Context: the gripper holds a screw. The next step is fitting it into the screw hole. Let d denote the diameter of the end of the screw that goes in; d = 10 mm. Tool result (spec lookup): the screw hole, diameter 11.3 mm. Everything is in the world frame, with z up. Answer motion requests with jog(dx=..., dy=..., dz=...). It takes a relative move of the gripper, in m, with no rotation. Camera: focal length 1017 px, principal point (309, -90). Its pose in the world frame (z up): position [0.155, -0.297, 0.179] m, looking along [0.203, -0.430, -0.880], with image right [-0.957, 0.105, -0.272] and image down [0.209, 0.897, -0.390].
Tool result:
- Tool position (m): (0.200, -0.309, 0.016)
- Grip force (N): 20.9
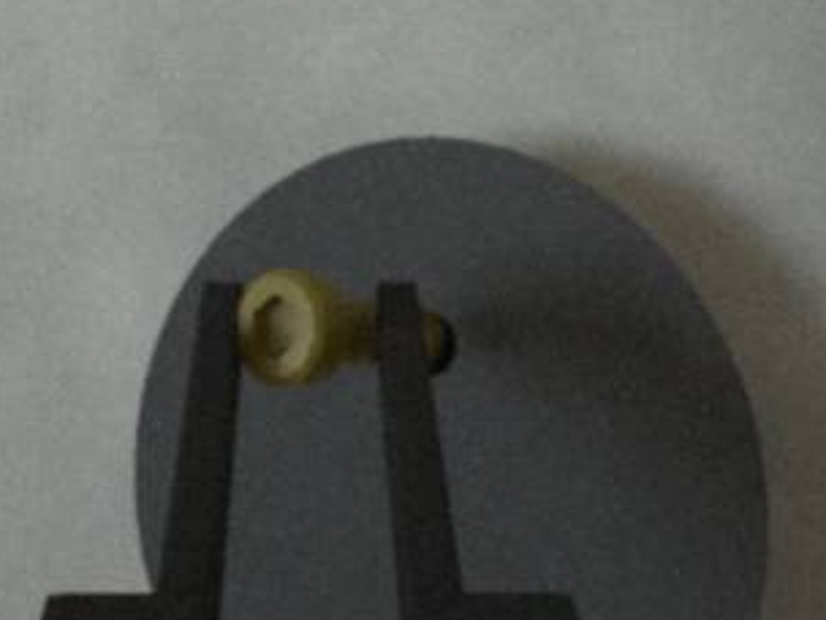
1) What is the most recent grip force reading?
20.9 N
